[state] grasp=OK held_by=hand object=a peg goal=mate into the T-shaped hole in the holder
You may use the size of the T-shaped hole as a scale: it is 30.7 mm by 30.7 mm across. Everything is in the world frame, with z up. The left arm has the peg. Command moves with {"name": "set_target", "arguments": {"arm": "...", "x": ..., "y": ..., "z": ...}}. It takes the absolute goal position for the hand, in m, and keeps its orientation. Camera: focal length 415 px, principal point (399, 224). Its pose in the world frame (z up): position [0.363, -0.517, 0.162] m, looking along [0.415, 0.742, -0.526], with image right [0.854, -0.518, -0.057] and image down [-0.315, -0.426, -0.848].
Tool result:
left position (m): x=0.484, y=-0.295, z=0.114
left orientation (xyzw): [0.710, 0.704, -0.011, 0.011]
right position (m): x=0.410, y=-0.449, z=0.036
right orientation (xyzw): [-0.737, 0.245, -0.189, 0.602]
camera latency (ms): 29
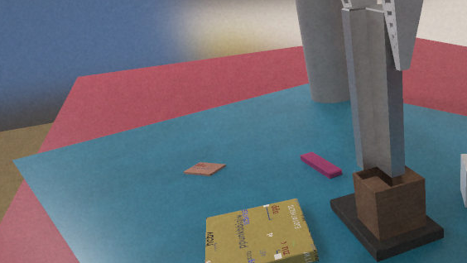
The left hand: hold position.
{"name": "set_target", "arguments": {"arm": "left", "x": 0.484, "y": -0.295, "z": 0.114}}
